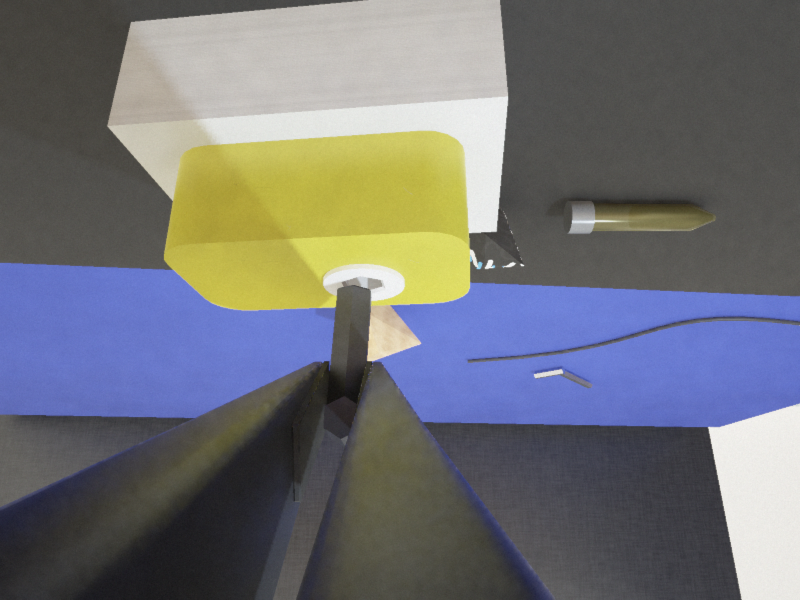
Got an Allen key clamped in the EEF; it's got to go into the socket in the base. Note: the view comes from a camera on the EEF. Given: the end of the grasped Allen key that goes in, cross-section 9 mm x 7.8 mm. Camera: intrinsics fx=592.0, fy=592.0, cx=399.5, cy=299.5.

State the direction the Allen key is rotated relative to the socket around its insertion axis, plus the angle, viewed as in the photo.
clockwise, 6°
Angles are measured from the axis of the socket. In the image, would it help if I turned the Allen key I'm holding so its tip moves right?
No
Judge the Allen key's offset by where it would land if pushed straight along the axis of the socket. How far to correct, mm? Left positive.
-2.1 mm
